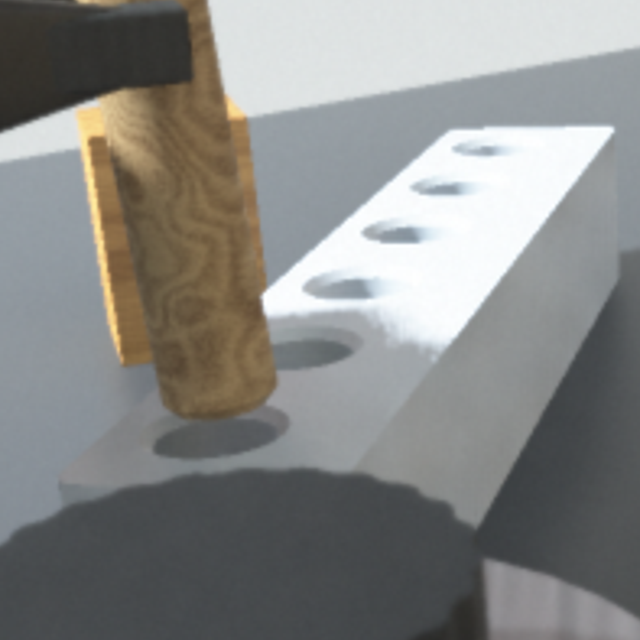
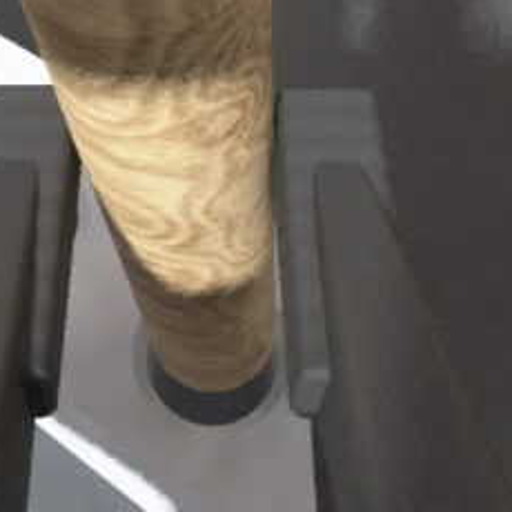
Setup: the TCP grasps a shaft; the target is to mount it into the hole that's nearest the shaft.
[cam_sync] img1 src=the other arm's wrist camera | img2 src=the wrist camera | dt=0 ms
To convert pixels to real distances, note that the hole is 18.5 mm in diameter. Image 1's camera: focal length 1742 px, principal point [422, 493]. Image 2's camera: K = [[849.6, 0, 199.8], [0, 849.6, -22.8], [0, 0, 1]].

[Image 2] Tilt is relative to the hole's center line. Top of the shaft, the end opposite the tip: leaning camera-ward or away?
Camera-ward

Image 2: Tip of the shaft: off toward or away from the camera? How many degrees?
Away, 3°

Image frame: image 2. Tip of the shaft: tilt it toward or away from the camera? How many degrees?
Toward, 3°

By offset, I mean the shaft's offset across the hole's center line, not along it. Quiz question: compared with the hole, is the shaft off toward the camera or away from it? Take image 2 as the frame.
Away from it

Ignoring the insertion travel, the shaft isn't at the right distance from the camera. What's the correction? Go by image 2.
Bring it closer to the camera.

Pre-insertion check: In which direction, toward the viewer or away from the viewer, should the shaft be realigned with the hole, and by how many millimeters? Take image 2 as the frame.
Toward the viewer, 2 mm

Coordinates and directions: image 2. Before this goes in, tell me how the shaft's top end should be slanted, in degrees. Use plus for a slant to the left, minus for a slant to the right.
-4°
